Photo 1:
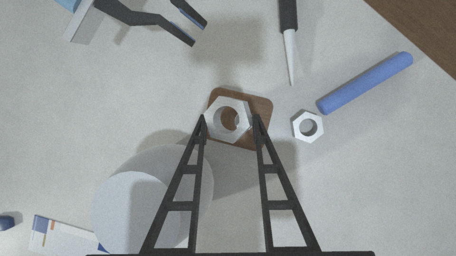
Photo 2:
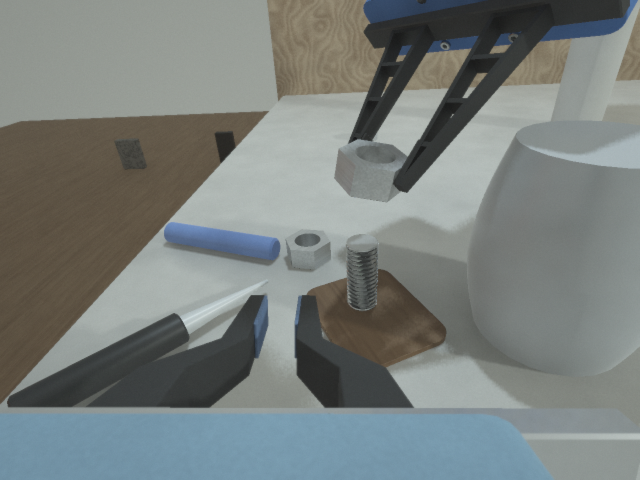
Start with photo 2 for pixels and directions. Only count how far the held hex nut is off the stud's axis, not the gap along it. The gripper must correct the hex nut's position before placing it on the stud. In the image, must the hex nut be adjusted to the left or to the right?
To the left

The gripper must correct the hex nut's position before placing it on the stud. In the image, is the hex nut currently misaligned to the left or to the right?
To the right

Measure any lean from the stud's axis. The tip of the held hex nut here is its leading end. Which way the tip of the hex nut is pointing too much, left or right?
It points too much to the left.

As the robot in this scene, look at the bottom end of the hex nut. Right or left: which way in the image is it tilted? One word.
left

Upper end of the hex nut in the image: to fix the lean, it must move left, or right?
left

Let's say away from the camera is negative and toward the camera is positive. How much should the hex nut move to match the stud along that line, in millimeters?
-7 mm

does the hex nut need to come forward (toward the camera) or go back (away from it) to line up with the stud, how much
back, 7 mm

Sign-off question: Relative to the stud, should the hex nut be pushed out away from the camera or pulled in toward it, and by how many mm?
Out away from the camera, 7 mm

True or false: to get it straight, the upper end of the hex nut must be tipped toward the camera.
False

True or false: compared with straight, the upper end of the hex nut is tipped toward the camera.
True
